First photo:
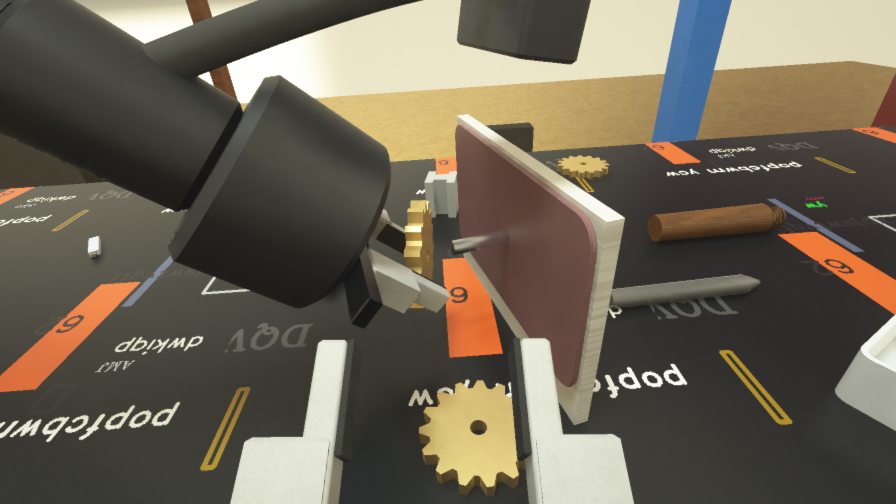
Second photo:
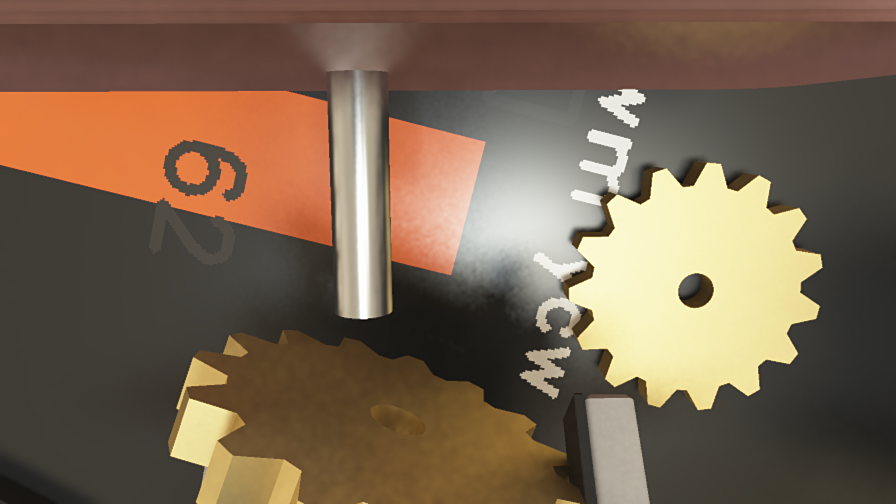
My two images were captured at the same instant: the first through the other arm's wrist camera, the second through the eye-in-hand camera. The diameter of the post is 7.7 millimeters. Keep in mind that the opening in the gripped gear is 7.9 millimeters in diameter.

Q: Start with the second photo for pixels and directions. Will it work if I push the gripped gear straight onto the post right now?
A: No. Tilt the gripped gear's tail end 21° right, pivoting on its leading end. Move the gripped gear 4.3 mm left and 2.3 mm away from the camera. Then slide it straight on.
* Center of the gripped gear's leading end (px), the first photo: (427, 254)
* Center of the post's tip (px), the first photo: (452, 248)
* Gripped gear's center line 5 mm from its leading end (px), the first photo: (418, 254)
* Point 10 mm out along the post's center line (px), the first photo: (434, 251)
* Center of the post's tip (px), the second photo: (363, 310)
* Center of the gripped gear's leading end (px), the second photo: (398, 419)
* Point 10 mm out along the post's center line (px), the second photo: (365, 382)
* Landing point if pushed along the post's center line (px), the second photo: (396, 314)
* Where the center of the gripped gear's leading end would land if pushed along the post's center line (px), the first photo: (455, 249)

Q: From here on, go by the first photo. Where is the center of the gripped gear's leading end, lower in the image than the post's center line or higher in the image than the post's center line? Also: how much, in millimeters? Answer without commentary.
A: 0.8 mm lower

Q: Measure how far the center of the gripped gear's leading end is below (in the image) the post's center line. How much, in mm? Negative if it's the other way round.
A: +0.8
